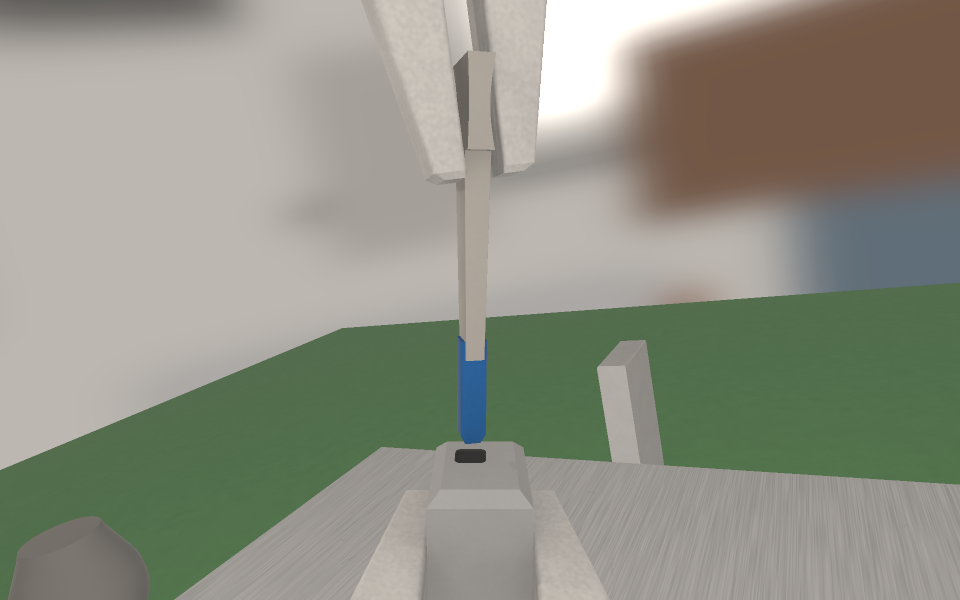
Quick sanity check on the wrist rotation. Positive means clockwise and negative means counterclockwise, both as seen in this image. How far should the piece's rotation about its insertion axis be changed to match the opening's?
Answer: 14°

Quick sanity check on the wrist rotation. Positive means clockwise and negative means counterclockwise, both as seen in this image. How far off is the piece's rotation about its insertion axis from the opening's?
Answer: -14°
